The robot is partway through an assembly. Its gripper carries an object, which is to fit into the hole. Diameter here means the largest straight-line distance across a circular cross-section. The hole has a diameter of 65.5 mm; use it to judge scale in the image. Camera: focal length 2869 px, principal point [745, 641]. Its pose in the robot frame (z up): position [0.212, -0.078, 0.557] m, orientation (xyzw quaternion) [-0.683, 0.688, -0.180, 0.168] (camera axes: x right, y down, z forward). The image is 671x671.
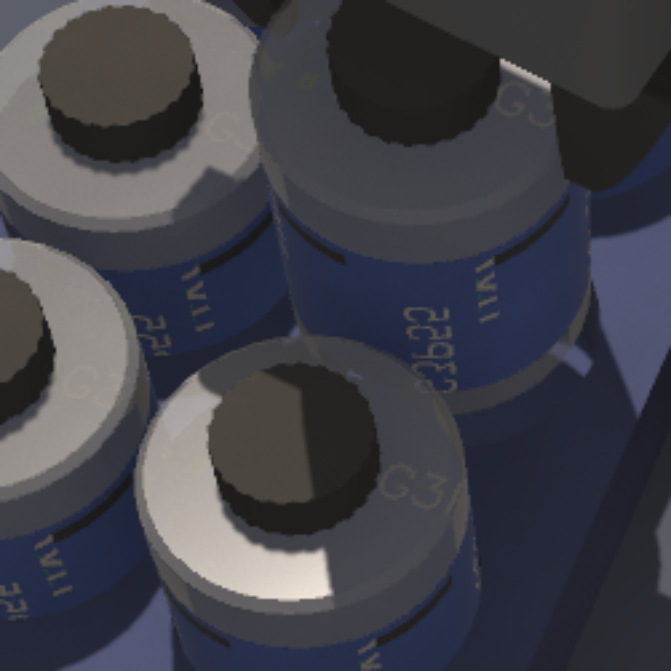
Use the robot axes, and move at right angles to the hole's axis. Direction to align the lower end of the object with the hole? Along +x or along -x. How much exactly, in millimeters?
1.5 mm +x

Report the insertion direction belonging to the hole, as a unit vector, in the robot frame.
[0.00, 0.00, -1.00]
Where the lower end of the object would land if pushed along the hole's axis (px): [447, 328]

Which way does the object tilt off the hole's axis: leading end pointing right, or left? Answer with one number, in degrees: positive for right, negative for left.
-0.4
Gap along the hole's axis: 15.1 mm
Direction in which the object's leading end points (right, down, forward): [-0.03, 0.41, 0.91]

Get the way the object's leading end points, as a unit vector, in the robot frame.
[0.07, 0.02, -1.00]
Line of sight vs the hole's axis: 35.1 degrees

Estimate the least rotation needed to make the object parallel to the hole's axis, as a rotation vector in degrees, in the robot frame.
[-1, 4, 0]
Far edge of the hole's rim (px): [436, 205]

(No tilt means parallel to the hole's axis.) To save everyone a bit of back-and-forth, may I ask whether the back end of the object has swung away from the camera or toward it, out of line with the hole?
Toward

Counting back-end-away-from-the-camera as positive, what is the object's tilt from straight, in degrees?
-4.3 degrees
